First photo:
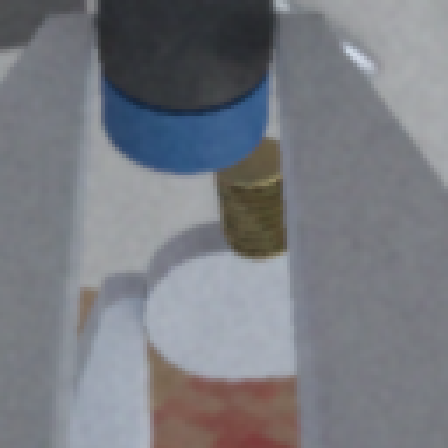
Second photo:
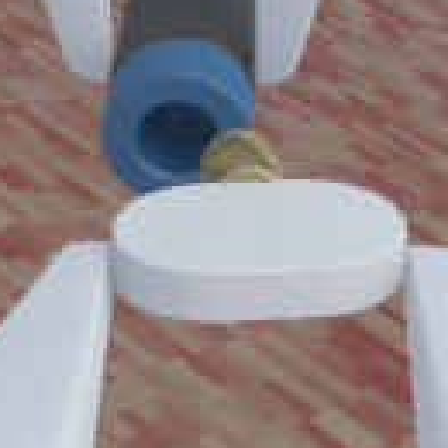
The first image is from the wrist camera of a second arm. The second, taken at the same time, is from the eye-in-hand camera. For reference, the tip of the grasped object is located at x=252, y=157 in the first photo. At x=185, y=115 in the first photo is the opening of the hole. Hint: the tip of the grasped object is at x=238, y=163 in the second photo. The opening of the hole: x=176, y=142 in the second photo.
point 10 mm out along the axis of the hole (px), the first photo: x=185, y=172
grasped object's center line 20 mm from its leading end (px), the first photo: x=266, y=278
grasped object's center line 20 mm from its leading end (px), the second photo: x=255, y=232
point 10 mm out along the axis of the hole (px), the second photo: x=172, y=183
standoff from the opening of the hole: 6 mm
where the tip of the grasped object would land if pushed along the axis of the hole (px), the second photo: x=239, y=137
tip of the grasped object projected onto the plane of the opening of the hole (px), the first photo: x=254, y=120
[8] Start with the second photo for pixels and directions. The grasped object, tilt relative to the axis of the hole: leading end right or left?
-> left
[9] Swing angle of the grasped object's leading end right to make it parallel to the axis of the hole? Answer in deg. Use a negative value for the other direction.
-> +6
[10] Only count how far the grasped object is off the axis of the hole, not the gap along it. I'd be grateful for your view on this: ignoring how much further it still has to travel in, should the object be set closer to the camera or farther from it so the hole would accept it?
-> farther
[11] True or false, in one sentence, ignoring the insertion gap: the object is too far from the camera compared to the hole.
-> False, it is not too far from the camera.
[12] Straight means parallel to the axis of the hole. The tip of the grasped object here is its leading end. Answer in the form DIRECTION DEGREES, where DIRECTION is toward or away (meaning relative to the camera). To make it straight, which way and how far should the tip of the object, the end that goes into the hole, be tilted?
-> toward 9
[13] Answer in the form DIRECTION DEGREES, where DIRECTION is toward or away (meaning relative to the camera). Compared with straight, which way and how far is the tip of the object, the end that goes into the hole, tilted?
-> away 9
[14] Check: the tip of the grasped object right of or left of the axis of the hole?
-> right
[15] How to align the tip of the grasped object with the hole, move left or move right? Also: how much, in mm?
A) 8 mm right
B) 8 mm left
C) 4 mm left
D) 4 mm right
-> B
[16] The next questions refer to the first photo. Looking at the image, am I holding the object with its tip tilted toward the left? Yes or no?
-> Yes
